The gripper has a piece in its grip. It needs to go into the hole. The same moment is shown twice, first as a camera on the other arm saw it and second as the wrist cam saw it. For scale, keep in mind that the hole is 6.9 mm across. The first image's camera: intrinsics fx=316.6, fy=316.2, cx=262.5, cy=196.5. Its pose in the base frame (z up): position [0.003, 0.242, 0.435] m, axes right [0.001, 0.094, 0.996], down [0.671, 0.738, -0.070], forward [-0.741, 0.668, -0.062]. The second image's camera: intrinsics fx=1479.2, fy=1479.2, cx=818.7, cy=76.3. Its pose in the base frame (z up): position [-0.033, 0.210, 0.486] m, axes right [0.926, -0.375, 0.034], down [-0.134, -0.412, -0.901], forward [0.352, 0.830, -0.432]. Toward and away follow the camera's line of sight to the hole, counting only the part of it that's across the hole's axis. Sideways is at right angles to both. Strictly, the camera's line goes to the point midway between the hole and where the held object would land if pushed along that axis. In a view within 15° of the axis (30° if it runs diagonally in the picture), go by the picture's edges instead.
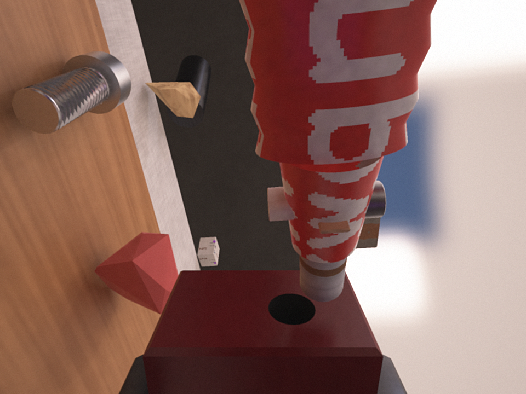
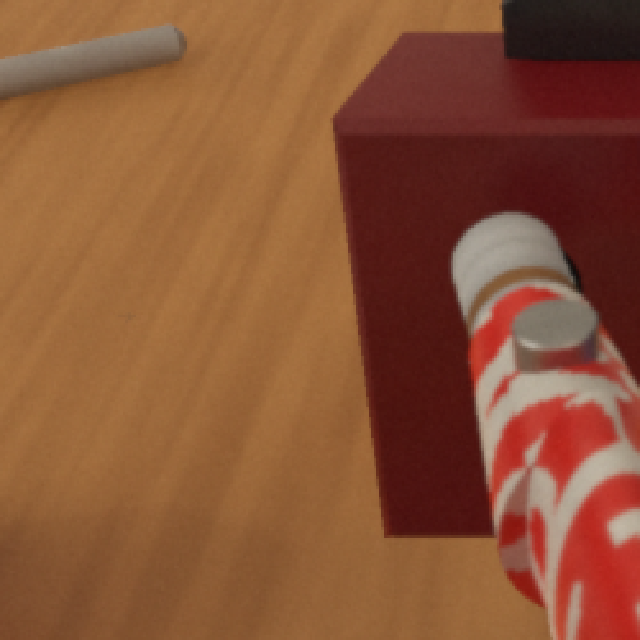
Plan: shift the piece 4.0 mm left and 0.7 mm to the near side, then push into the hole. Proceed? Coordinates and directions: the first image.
Not yet. Swing the piece's back end 22° to the far side, pivoting on its tip. Then make that move, and push it straight in.
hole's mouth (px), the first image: (291, 308)
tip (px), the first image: (321, 283)
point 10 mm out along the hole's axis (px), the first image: (293, 247)
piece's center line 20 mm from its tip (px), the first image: (328, 168)
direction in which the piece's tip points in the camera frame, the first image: [0.08, 0.75, 0.65]
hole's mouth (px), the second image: (525, 285)
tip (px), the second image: (505, 258)
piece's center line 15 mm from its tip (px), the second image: (560, 417)
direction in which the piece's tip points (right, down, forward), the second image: [-0.36, -0.40, 0.84]
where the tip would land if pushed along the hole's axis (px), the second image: (519, 225)
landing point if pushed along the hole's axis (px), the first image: (319, 308)
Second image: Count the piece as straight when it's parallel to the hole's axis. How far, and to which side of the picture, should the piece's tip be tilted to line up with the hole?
21° to the right
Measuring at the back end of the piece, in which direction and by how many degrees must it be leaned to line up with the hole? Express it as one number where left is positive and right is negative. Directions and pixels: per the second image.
+21°
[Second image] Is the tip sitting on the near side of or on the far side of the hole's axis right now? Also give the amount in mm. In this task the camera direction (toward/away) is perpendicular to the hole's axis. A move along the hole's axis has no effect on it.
3.7 mm to the near side
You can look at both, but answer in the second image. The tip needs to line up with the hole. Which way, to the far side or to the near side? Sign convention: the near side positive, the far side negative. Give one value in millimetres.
-3.7
